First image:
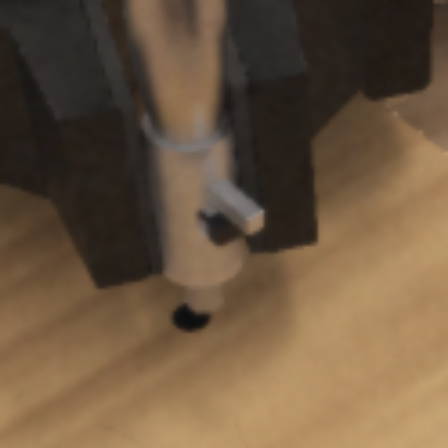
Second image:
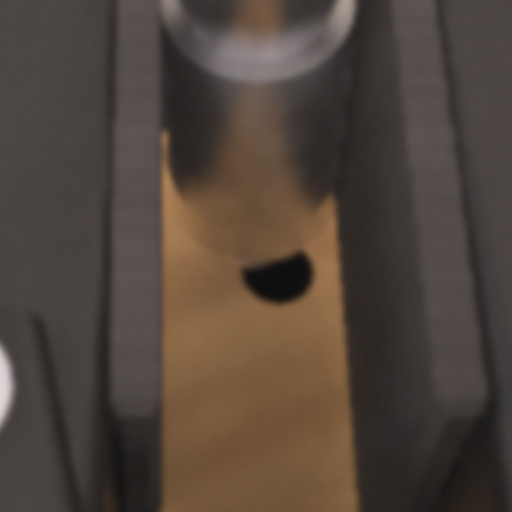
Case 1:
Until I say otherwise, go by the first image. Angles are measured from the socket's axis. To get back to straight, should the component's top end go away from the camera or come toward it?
Toward
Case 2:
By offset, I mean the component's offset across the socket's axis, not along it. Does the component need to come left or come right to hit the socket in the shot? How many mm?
Left, 1.7 mm
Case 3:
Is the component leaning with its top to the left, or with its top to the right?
Top to the right
